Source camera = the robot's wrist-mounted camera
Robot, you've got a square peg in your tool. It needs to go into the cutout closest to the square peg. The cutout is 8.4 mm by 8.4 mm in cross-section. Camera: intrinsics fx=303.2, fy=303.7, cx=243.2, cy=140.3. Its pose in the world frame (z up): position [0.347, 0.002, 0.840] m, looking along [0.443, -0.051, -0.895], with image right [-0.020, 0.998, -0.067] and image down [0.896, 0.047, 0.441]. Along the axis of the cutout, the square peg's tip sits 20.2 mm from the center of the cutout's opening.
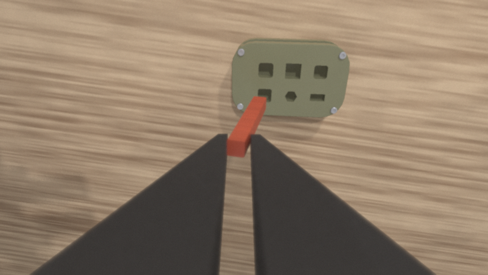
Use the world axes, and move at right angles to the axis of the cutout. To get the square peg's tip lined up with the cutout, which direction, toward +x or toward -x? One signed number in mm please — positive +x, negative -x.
+2
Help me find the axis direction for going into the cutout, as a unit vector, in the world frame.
[0.00, 0.00, -1.00]
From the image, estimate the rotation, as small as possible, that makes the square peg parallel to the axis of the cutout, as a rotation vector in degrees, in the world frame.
[-9, -1, 0]
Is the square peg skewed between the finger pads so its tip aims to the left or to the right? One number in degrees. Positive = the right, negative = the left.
+13.2
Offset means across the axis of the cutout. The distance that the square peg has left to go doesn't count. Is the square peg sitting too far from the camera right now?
No
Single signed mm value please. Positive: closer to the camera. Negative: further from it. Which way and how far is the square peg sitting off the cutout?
2
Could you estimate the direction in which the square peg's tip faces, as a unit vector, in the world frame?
[-0.02, 0.16, -0.99]
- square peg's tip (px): (259, 103)
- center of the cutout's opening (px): (264, 95)
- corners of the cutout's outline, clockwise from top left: (258, 88), (271, 89), (270, 102), (257, 101)
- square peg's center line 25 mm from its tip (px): (250, 120)
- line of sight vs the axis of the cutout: 17.7 degrees
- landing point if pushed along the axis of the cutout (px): (260, 92)
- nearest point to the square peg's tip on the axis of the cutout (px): (264, 106)
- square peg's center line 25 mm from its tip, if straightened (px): (258, 120)
